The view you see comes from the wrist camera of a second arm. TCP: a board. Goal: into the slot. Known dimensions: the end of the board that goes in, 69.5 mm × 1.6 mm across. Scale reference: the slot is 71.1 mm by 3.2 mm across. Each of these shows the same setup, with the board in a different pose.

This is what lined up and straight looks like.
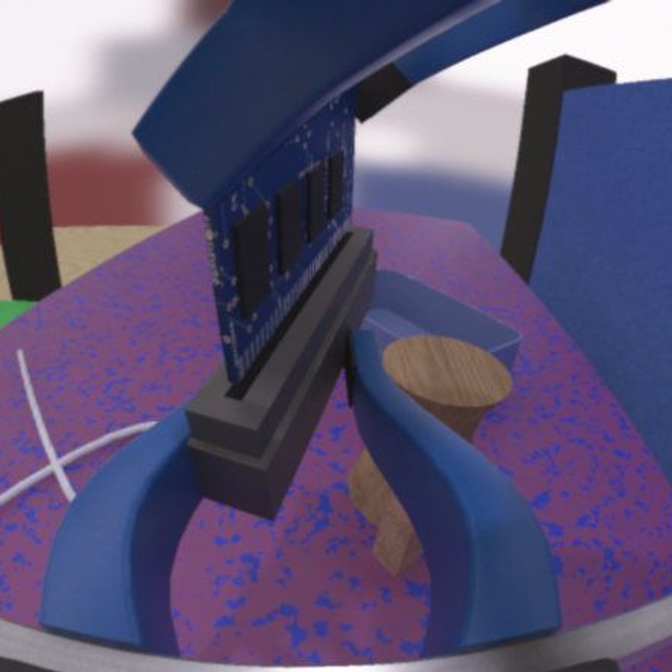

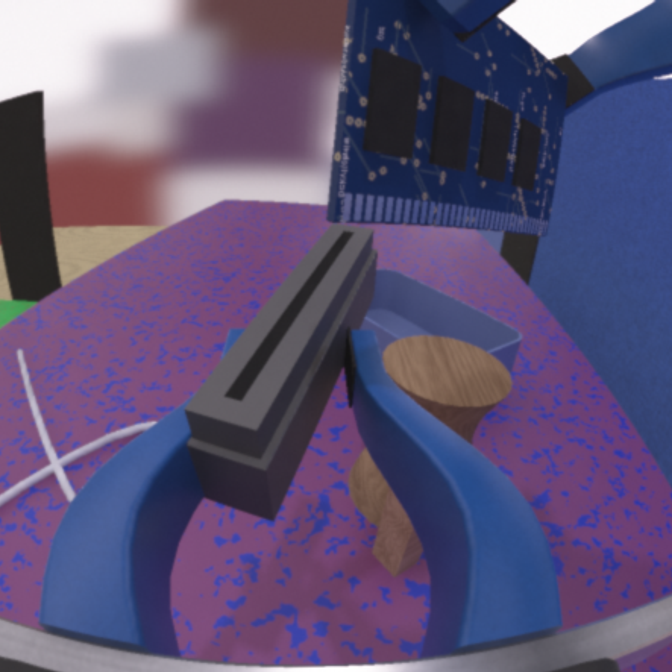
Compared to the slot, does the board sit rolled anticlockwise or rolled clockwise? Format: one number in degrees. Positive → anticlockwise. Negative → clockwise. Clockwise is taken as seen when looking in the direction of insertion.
-35
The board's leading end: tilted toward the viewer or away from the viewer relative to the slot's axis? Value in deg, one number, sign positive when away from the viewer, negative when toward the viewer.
-15
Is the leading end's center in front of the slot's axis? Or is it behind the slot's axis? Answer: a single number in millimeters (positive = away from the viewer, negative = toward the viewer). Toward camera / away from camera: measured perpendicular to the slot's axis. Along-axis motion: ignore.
-2.4
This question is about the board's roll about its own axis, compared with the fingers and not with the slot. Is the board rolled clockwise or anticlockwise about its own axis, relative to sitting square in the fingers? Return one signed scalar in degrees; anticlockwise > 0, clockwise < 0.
-11
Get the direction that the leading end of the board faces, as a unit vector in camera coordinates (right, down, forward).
[-0.09, 0.90, 0.44]
